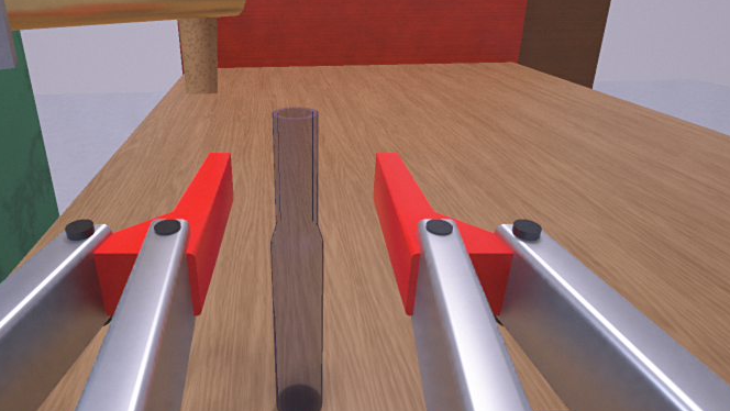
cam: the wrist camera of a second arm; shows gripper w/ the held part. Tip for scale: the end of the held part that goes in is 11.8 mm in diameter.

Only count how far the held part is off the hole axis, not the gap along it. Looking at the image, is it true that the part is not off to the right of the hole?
Yes
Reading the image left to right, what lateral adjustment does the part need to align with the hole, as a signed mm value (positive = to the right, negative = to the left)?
+31 mm
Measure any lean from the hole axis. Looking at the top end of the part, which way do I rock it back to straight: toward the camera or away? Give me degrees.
Toward the camera, 11°
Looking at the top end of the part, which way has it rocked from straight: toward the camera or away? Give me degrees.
Away from the camera, 11°
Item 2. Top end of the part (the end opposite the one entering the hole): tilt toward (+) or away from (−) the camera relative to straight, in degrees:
-11°
